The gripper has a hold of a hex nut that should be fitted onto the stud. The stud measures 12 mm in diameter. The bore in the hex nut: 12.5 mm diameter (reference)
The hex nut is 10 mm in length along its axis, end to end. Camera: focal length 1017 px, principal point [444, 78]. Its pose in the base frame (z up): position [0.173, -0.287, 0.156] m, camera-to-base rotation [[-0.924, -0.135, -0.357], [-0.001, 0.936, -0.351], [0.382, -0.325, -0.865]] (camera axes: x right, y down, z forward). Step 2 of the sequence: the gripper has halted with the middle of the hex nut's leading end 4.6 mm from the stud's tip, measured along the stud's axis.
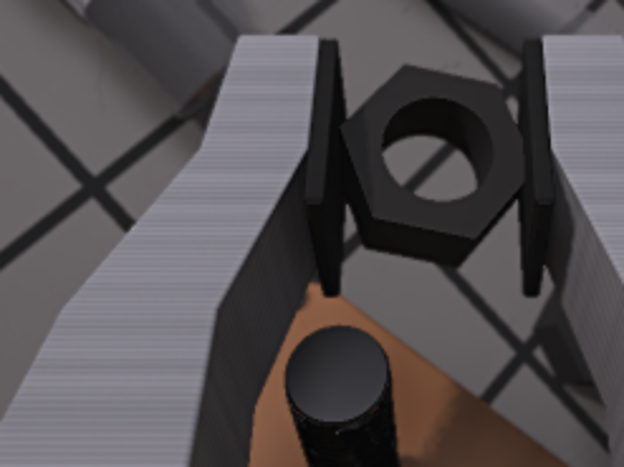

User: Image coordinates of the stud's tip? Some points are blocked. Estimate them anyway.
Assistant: [336, 372]

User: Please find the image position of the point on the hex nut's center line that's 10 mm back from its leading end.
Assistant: [438, 148]

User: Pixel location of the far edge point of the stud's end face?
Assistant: [333, 324]

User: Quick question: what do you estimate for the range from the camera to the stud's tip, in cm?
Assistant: 11.6 cm

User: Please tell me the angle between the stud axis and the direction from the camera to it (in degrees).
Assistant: 24

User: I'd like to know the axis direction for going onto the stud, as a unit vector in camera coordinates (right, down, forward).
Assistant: [0.00, 0.63, 0.77]

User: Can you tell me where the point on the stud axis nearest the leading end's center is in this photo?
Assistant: [333, 355]

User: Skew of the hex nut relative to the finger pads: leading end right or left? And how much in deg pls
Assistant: 9 degrees left

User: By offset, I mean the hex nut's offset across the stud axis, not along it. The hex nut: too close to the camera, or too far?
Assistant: Too far

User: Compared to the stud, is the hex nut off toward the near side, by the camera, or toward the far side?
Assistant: Toward the far side, 20 mm.

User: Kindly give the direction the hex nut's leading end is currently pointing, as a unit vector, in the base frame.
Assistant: [-0.22, 0.15, -0.96]

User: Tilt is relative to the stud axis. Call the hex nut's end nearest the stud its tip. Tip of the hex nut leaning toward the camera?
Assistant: No

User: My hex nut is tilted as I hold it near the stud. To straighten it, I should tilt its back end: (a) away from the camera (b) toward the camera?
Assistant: a

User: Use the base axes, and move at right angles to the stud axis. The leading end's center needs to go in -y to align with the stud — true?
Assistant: No

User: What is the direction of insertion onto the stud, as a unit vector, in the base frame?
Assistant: [-0.36, 0.32, -0.87]

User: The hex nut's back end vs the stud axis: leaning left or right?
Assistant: Right

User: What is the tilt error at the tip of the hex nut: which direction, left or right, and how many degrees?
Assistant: Left, 8°

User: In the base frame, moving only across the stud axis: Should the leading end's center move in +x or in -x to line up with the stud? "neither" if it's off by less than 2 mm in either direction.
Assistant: +x

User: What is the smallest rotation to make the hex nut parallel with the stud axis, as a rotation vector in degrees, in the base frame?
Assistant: [11, 9, -1]
